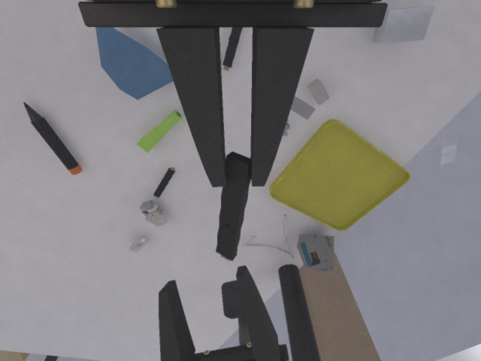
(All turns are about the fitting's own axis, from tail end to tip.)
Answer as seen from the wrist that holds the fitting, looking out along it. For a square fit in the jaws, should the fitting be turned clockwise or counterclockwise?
Counterclockwise
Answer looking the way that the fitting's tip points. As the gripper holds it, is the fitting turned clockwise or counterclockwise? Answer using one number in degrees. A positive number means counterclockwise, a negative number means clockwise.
-30
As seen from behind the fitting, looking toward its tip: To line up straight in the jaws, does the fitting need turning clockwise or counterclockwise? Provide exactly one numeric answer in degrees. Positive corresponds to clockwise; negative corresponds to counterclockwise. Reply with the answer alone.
-30
